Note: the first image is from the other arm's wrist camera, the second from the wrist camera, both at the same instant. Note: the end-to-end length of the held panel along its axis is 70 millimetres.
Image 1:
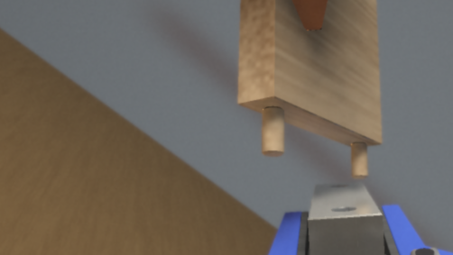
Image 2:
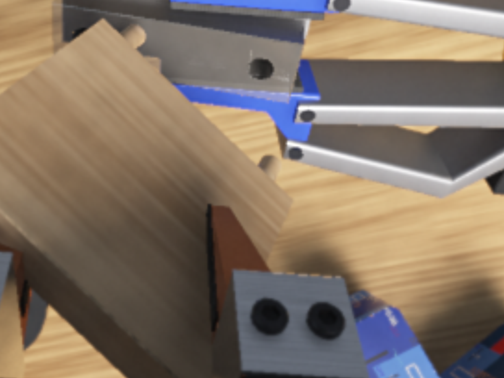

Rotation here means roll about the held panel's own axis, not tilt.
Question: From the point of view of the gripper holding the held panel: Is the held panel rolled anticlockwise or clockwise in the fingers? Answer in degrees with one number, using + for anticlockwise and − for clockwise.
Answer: -31
